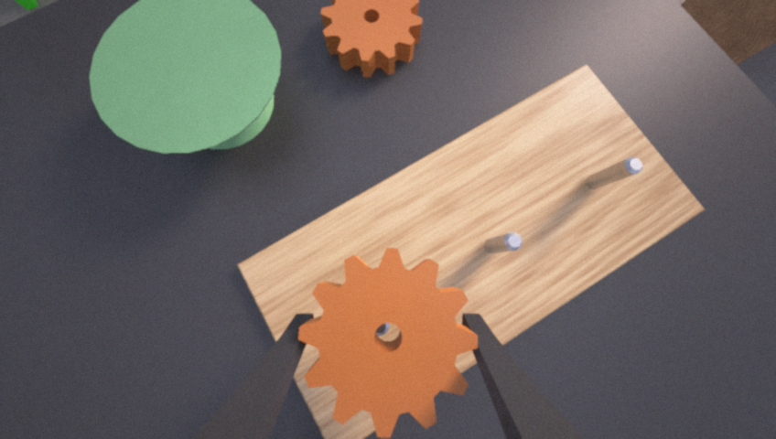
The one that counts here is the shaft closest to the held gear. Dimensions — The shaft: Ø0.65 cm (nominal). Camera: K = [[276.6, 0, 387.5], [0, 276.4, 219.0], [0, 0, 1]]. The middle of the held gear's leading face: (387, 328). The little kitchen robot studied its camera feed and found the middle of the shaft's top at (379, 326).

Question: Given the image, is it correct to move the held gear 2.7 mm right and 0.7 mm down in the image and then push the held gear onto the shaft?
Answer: No. That move goes the wrong way. Shift the held gear 2.7 mm left and 0.7 mm down in the image. Then guide it straight on.
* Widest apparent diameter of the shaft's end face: 14 px
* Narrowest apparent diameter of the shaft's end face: 13 px
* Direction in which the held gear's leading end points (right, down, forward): [-0.01, 0.17, 0.99]
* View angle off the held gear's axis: 12°

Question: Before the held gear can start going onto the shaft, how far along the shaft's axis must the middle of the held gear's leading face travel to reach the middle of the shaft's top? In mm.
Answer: Can't tell exactly when looking along the axis: probably 5 to 16 mm. A side view would help.
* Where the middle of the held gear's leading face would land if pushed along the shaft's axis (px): (387, 324)
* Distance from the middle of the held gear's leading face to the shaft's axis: 2.8 mm
